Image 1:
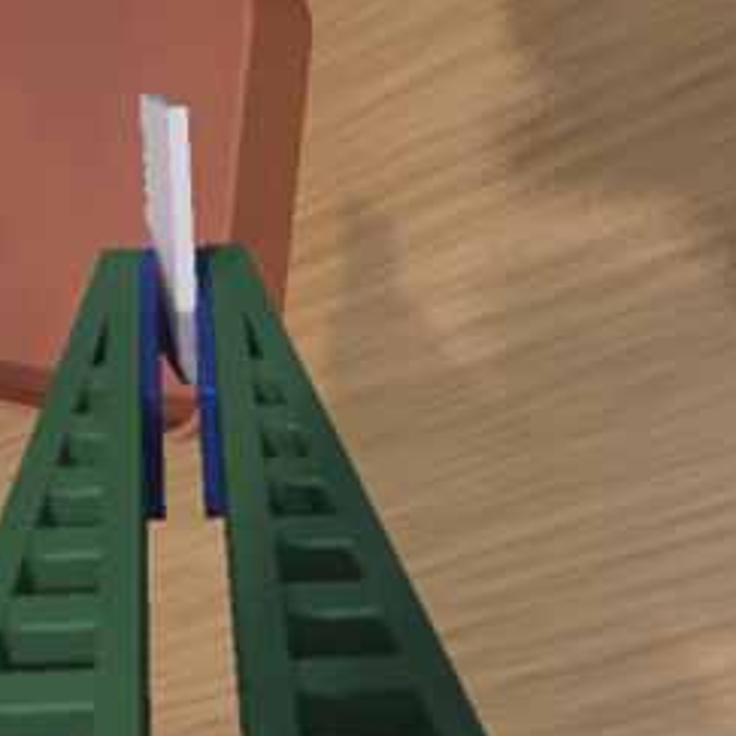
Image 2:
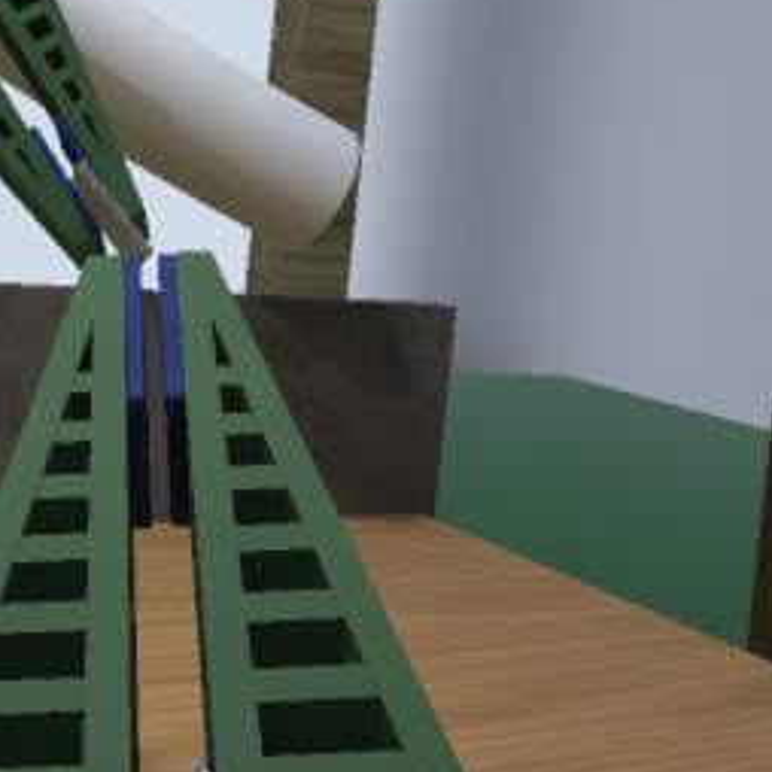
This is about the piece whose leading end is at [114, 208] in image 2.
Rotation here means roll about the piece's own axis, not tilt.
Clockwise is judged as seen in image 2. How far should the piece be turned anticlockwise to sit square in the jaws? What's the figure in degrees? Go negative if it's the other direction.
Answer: -8

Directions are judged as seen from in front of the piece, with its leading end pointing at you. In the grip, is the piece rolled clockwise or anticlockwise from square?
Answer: Anticlockwise

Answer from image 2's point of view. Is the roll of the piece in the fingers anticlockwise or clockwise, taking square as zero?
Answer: Anticlockwise
